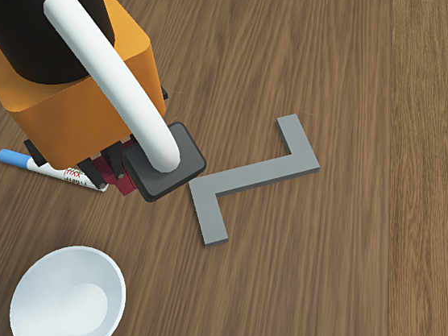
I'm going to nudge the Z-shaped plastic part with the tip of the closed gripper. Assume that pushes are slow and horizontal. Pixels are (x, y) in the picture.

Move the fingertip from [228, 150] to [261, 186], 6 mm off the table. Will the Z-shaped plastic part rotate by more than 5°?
Yes
